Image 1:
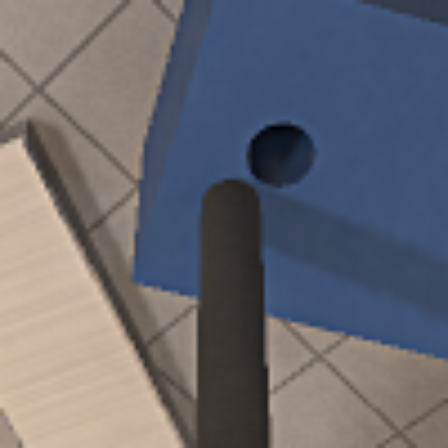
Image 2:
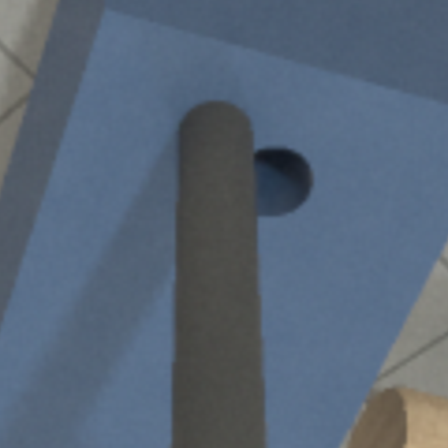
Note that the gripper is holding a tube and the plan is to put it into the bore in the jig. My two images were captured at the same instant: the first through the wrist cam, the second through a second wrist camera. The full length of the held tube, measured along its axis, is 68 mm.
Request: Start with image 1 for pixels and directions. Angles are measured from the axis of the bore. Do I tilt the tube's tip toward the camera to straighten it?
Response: No.
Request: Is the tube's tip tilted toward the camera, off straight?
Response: Yes.
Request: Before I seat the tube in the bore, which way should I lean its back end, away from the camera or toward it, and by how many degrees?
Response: Toward the camera, by 2 degrees.
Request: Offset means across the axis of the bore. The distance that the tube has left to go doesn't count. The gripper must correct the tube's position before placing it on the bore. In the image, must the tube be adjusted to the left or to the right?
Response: To the right
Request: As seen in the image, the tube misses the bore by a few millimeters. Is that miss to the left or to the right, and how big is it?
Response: To the left, 6 mm
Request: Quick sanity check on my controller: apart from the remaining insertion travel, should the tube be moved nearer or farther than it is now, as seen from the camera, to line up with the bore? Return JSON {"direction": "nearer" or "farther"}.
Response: {"direction": "nearer"}
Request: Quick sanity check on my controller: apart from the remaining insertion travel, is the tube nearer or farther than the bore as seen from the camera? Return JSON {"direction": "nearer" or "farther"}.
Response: {"direction": "farther"}
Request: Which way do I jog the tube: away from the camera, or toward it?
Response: toward
